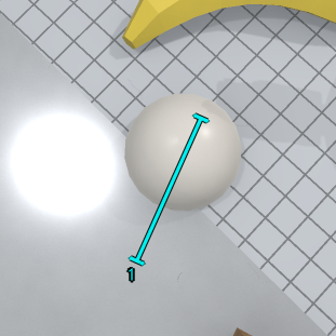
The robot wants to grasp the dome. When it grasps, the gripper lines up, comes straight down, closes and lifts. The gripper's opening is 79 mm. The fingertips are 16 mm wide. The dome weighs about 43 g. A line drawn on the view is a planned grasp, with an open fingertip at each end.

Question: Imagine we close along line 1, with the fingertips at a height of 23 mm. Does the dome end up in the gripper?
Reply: No
